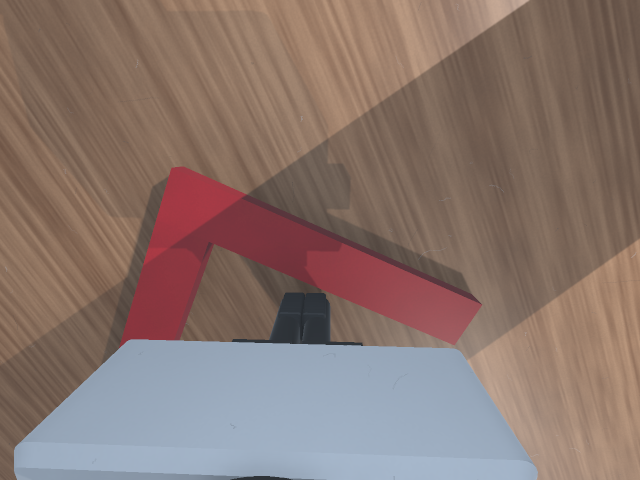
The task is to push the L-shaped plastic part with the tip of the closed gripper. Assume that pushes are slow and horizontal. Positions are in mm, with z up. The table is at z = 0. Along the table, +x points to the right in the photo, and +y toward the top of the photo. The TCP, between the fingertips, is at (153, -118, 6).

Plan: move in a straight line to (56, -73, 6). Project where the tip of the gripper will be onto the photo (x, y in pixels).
(85, 217)

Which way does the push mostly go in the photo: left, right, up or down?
left

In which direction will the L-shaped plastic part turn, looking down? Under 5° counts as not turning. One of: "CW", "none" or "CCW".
none

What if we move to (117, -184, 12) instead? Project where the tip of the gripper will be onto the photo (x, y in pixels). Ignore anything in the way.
(238, 427)

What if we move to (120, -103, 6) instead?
(235, 283)

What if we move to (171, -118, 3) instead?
(342, 308)

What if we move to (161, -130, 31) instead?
(322, 369)
